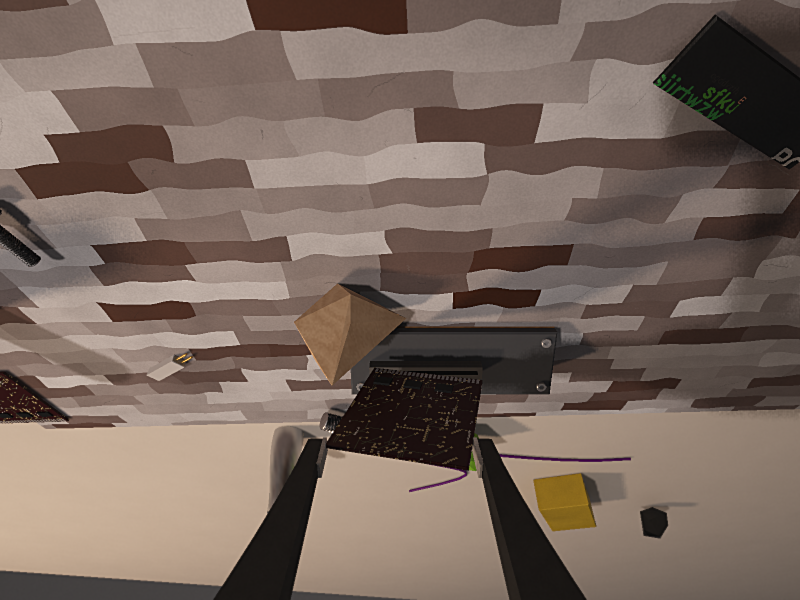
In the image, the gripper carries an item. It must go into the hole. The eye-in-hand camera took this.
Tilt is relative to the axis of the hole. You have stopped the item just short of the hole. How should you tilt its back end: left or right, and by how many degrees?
Right, 13°
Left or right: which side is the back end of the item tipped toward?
Left
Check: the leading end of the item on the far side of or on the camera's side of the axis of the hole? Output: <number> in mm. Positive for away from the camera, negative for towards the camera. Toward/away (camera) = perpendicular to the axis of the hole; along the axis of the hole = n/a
-6
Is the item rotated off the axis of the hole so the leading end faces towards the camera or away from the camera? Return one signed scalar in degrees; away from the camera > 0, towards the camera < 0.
3
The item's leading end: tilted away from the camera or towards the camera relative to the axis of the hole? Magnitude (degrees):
3° away
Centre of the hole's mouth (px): [425, 373]
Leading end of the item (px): [427, 375]
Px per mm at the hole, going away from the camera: 1.8
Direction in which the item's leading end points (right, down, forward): [0.24, -0.31, 0.92]
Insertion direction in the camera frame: [0.00, -0.34, 0.94]
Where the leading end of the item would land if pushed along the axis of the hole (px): [425, 362]
